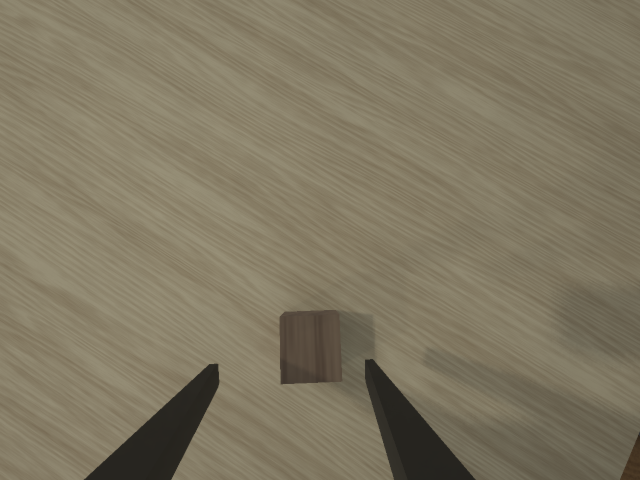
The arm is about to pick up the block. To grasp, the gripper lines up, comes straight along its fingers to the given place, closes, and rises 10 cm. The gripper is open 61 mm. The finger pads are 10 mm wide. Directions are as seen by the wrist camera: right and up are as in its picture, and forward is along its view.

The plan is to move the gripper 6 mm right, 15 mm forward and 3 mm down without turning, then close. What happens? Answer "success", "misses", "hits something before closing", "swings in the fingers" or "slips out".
misses
